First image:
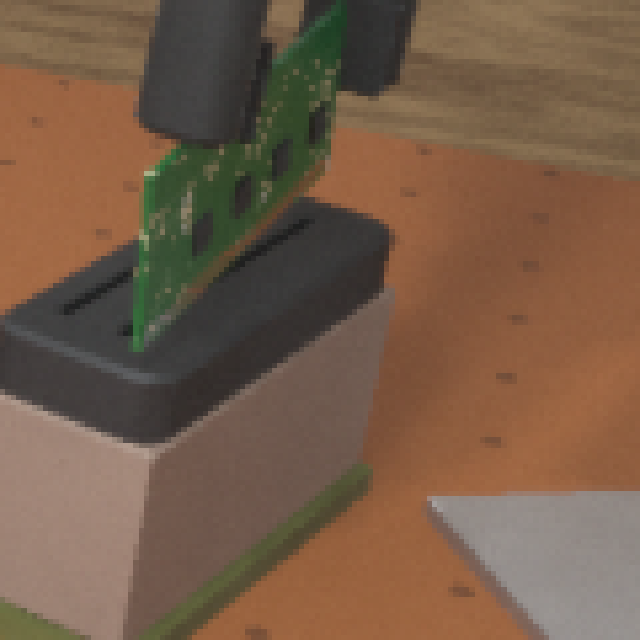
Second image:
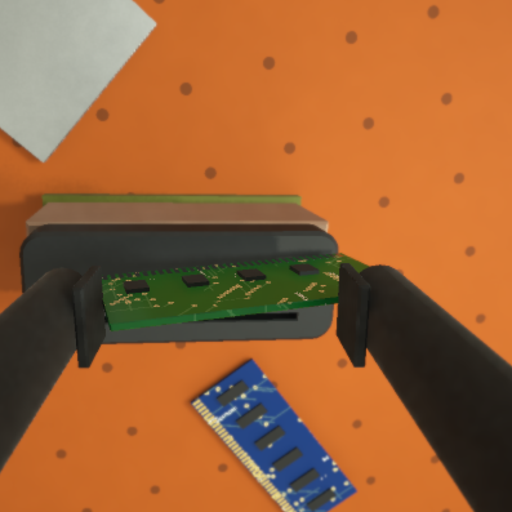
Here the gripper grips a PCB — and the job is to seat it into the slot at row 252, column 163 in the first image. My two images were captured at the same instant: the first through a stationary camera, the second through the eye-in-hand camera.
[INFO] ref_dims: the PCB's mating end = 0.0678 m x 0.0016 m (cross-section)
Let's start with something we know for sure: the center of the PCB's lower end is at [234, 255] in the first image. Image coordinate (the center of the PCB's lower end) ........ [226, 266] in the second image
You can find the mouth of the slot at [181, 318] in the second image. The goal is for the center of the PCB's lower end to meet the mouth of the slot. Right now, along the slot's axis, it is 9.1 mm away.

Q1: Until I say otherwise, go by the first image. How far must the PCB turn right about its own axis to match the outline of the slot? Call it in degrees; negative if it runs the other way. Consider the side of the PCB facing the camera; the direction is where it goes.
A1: -2

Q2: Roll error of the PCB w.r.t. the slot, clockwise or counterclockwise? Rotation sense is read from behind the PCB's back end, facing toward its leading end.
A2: Counterclockwise

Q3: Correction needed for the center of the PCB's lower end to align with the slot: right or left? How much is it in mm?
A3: Left, 11.8 mm

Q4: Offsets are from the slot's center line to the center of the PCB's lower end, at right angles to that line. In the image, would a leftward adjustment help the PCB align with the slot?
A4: Yes

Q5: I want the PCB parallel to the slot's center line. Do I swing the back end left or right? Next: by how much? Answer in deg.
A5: Right, 4°

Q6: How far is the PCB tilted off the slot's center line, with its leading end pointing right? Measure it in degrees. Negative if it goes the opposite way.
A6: 4

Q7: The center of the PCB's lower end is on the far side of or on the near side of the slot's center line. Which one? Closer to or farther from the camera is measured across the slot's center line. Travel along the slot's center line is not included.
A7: Near side

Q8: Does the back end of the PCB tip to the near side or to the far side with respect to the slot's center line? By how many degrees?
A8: Near side, 9°

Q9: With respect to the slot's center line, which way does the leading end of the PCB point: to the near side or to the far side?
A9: Far side
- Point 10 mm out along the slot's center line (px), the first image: [172, 200]
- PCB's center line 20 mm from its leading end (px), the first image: [244, 151]
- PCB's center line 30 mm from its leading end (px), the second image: [270, 303]
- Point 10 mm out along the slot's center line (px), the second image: [183, 332]
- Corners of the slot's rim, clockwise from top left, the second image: [64, 317], [293, 313], [293, 319], [64, 324]
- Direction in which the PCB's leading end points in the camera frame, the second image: [-0.27, -0.25, 0.93]
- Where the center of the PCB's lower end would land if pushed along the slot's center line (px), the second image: [221, 257]
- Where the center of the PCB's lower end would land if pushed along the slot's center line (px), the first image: [225, 304]
